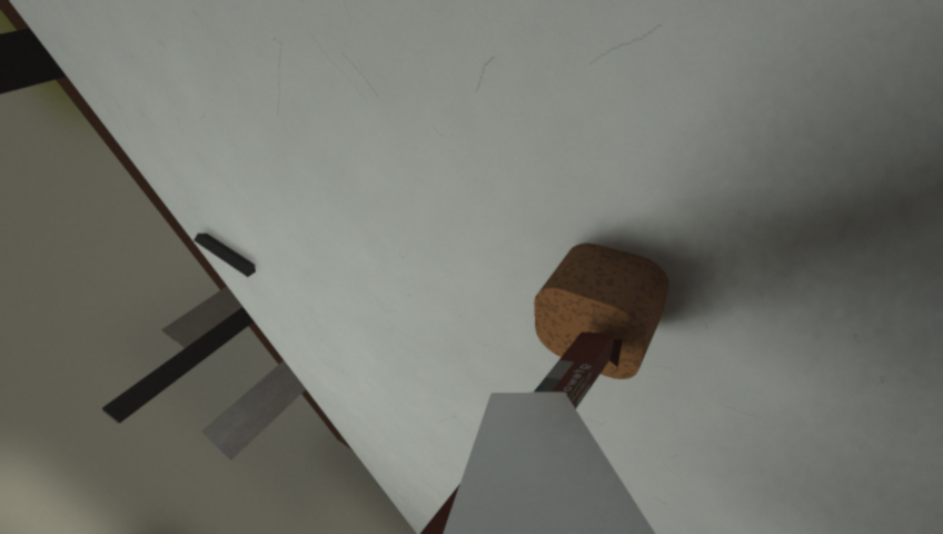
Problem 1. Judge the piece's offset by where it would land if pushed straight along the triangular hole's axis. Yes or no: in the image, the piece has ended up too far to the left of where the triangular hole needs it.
Yes

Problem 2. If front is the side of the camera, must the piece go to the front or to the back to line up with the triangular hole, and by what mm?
To the back, 5.7 mm.

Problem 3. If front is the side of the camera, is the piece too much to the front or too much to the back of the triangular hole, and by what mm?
Too much to the front, 5.7 mm.

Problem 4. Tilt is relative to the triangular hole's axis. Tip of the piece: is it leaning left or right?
Right.
